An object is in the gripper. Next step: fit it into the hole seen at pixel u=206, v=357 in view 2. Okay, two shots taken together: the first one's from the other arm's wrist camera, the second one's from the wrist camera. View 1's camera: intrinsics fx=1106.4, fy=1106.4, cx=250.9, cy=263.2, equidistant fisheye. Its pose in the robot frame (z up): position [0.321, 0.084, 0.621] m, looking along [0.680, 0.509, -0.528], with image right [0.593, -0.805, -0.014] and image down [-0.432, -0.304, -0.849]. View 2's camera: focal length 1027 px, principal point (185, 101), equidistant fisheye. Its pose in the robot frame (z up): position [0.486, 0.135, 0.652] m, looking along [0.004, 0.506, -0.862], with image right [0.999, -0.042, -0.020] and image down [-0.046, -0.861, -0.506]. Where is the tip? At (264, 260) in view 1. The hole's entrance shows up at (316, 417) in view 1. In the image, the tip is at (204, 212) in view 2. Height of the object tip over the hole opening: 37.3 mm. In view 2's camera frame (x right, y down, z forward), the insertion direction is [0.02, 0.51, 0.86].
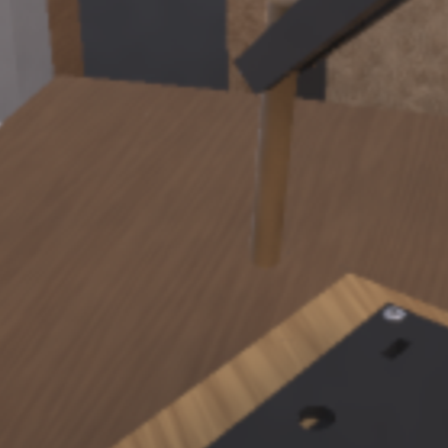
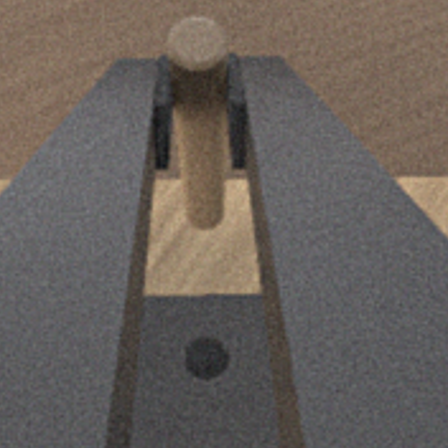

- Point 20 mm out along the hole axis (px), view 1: (318, 348)
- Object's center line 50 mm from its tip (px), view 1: (281, 56)
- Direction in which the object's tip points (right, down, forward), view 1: [-0.06, 0.81, 0.59]
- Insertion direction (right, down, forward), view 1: [0.01, 0.85, 0.53]
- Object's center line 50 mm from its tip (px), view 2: (199, 88)
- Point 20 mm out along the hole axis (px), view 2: (206, 327)
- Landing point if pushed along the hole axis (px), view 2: (205, 286)
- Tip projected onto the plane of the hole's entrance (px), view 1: (265, 393)
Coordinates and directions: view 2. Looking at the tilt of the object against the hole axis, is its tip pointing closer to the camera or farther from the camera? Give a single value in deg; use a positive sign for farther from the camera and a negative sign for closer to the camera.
+6.1
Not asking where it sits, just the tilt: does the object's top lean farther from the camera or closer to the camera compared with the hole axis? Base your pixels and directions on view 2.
Closer
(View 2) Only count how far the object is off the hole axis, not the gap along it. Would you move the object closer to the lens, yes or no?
Yes
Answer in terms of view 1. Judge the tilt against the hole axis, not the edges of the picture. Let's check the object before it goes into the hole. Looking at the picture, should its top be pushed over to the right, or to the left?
Left
